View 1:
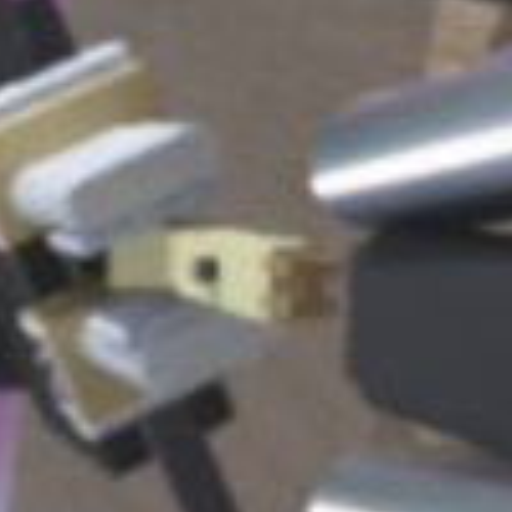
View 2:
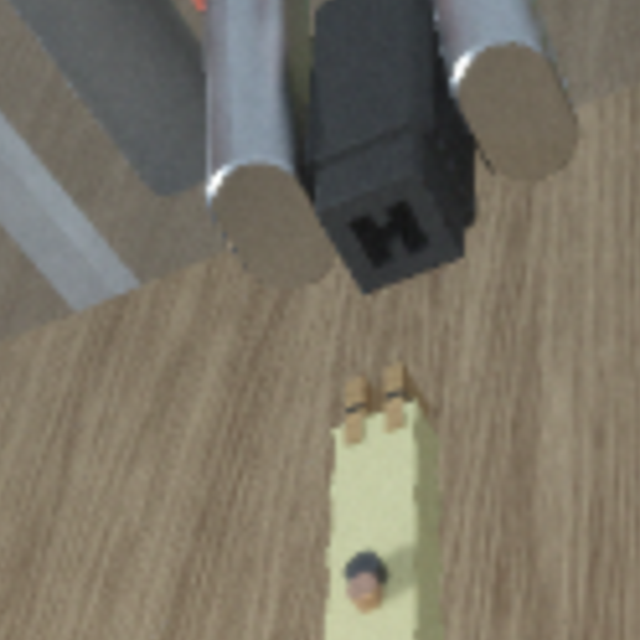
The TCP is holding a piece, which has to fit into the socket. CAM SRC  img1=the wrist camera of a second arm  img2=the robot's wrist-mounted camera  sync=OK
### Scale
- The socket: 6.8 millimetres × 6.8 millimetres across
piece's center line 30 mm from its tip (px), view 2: [384, 623]
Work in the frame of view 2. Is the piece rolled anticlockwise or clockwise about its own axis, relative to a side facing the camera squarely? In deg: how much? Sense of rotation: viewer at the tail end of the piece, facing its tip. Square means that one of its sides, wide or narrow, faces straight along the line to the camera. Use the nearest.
anticlockwise, 26 deg
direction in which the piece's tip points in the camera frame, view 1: [0.35, 0.10, -0.93]
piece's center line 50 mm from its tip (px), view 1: [186, 258]
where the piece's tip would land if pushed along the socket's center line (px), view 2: [390, 235]
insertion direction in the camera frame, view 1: [0.35, 0.10, -0.93]
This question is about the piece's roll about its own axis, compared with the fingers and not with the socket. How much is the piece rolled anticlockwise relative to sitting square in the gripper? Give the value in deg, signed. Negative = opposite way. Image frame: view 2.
26
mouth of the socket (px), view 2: [390, 235]
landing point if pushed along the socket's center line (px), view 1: [411, 311]
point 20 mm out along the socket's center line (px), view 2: [388, 353]
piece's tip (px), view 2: [388, 392]
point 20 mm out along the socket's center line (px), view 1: [334, 293]
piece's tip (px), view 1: [315, 288]
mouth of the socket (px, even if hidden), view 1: [411, 311]
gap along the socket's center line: 26 mm
